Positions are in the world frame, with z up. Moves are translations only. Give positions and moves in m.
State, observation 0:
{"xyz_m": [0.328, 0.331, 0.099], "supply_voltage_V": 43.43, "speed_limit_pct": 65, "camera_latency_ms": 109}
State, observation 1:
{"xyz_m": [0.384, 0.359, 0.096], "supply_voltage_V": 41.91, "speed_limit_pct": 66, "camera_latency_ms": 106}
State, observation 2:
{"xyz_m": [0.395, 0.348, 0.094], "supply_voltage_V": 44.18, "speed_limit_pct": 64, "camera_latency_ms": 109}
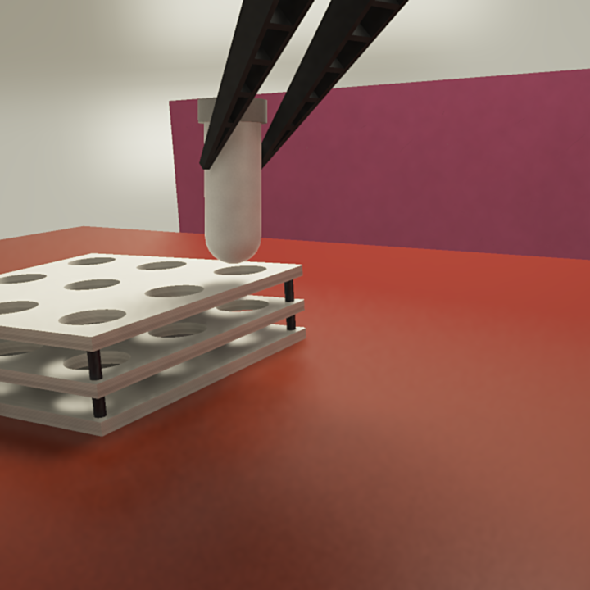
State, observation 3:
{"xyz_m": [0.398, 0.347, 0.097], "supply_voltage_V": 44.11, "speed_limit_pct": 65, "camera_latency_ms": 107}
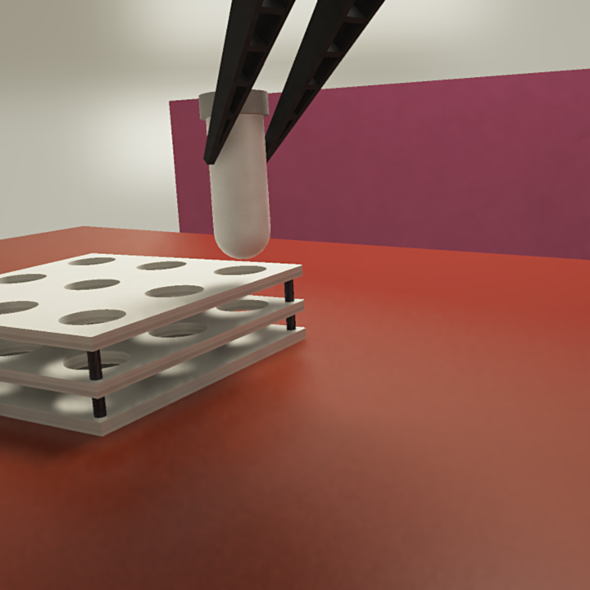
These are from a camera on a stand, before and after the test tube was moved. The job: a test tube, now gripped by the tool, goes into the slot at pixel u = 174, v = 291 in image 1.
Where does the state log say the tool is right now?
[0.398, 0.347, 0.097]

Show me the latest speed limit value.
65%

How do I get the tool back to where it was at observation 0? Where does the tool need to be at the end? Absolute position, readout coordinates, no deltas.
[0.328, 0.331, 0.099]
